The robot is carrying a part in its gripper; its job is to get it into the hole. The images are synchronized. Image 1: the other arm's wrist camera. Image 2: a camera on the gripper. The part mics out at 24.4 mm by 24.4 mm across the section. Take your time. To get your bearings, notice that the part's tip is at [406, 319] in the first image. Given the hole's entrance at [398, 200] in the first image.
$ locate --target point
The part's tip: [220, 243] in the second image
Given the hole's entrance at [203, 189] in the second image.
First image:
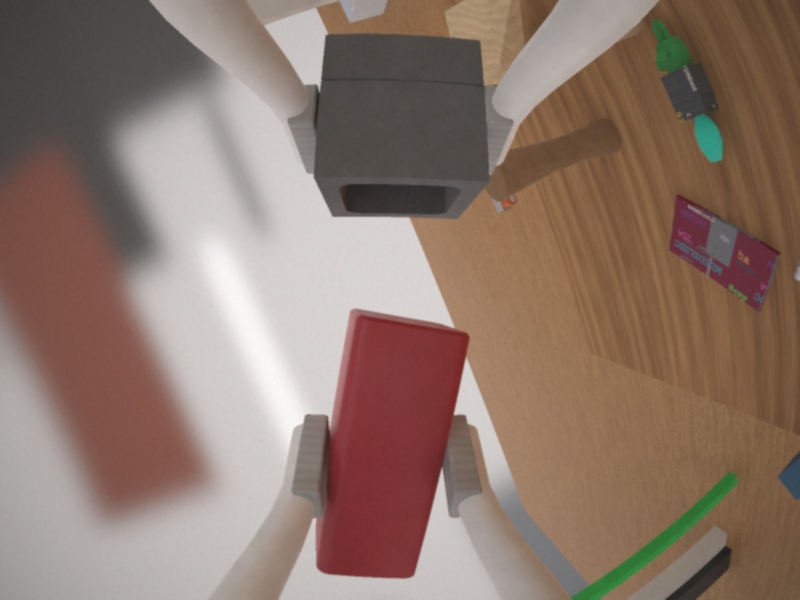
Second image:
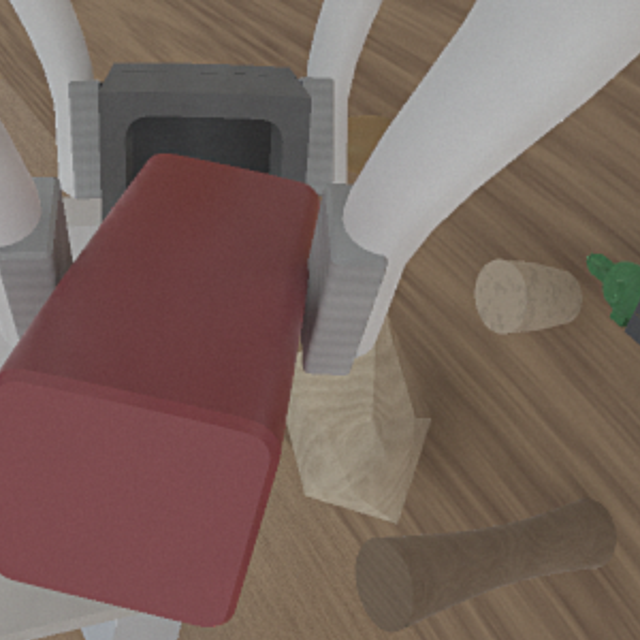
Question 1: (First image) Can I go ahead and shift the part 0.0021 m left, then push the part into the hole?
No. Tilt the part's back end 10.0° right and 2.0° to the near side, pivoting on its tip. Roll it 8.2° counterclockwise, as seen from its back end. Then make that move, and slide it straight in.
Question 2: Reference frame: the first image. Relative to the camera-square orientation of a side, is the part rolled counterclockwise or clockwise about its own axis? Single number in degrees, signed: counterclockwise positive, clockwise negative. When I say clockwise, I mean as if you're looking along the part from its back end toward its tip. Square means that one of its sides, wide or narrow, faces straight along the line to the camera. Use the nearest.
-12.3
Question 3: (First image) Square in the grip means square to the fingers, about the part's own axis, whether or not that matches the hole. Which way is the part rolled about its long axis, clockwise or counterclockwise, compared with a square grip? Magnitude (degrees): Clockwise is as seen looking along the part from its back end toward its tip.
7.9° clockwise
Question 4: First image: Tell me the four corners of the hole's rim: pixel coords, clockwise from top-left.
[337, 183], [464, 186], [444, 215], [346, 213]
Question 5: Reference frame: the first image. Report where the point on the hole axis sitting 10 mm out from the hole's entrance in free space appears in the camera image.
[397, 243]
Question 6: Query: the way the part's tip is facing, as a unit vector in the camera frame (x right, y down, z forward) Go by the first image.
[0.18, -0.98, -0.01]
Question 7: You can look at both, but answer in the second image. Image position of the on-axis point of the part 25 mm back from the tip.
[190, 320]
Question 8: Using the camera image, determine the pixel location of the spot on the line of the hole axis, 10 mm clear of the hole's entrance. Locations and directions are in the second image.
[204, 207]
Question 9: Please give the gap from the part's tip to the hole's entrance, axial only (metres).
0.0275
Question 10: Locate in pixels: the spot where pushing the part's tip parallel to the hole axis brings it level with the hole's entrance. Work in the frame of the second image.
[215, 190]
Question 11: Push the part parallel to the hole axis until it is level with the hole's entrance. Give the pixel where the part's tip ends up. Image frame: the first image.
[407, 201]
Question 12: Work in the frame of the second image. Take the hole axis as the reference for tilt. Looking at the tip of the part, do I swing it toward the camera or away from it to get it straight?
Away
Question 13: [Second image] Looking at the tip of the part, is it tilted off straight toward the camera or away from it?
Toward
